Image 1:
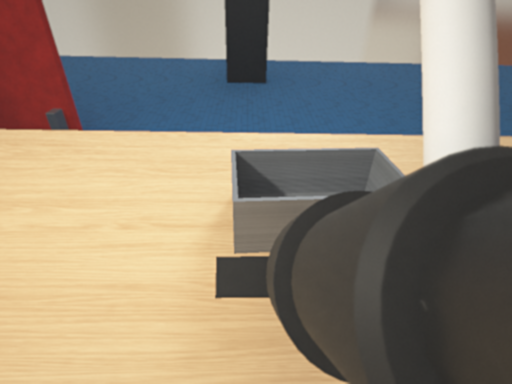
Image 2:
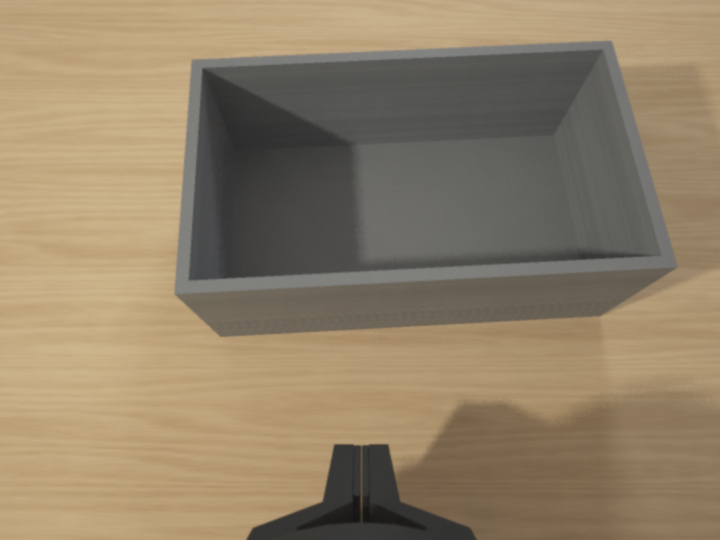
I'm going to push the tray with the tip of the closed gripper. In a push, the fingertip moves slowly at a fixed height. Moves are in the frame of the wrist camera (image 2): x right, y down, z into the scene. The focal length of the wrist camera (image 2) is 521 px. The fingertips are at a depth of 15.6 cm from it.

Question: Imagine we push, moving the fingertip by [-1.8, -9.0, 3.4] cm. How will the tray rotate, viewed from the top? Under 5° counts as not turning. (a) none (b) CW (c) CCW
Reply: b

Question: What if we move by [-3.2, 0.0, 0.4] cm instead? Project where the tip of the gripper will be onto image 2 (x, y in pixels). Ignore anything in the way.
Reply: [256, 467]

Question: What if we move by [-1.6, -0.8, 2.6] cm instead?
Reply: [316, 422]

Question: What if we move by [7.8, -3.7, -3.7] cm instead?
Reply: [700, 374]
